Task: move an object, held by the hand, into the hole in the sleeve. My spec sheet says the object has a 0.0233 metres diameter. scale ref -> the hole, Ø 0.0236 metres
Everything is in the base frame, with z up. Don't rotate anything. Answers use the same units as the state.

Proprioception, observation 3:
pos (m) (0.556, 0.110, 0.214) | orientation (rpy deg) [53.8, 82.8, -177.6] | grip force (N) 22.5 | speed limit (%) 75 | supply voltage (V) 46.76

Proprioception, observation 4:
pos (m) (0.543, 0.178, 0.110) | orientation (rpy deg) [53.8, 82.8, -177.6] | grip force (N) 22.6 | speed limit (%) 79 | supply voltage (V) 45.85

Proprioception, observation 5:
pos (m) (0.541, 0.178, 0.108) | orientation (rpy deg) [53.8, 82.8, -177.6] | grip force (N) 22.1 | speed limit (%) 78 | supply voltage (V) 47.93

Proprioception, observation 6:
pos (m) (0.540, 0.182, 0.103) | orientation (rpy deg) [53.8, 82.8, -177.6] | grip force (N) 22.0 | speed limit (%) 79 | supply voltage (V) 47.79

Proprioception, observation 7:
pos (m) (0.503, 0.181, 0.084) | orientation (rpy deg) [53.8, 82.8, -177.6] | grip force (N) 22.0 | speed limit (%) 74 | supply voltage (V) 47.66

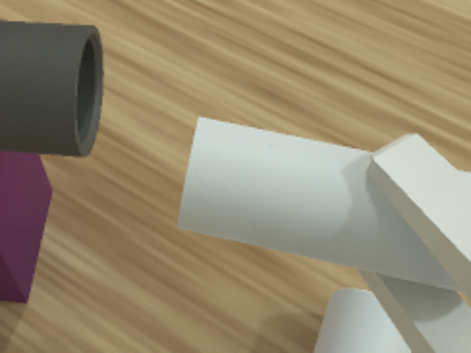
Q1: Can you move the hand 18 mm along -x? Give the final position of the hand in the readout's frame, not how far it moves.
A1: (0.485, 0.181, 0.084)
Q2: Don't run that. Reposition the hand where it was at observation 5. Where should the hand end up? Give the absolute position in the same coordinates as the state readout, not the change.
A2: (0.541, 0.178, 0.108)
